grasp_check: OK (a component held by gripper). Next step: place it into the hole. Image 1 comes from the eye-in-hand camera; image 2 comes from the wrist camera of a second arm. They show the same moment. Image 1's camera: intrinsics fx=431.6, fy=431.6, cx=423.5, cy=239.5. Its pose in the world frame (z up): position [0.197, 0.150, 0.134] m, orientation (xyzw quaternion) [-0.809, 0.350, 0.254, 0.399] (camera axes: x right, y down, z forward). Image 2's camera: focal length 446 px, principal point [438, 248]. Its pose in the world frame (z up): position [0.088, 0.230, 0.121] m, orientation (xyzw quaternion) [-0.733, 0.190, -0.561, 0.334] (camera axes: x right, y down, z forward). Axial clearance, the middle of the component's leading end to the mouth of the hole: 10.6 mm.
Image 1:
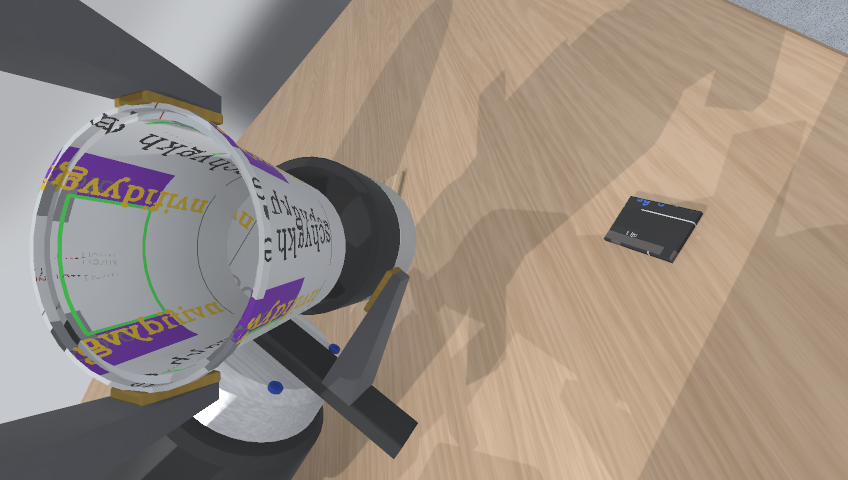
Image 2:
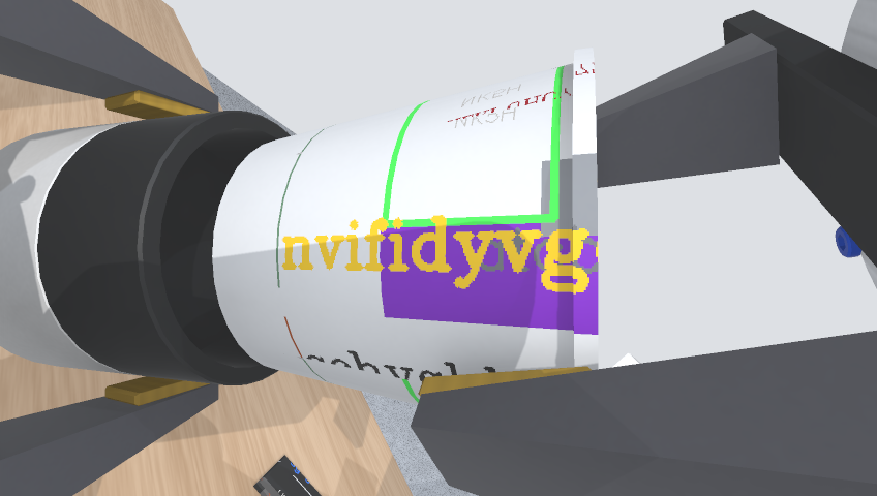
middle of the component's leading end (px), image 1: [283, 246]
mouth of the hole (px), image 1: [305, 235]
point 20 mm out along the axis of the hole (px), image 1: [268, 233]
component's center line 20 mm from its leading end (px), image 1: [237, 246]
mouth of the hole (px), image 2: [263, 247]
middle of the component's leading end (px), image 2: [301, 254]
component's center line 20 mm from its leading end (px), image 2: [409, 253]
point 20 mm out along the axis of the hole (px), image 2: [360, 247]
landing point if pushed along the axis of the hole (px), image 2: [250, 254]
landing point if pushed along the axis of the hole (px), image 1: [302, 247]
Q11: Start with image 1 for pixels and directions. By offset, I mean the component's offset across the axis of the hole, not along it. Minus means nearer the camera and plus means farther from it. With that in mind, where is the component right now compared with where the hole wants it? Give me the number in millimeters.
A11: +1 mm
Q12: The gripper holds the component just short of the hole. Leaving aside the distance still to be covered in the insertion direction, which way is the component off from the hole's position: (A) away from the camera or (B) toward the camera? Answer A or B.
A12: A
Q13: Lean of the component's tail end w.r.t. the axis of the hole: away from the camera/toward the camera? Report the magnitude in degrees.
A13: 1° away
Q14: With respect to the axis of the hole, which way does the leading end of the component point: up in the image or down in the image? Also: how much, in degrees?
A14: 0°
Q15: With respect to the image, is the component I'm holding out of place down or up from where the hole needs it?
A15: down
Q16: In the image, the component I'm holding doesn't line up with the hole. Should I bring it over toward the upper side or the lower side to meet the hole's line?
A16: upper
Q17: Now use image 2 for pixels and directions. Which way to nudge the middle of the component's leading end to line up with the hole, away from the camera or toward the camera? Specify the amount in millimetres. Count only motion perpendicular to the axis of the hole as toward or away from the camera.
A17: 4 mm away
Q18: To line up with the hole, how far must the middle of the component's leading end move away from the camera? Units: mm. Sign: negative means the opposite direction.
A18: 4
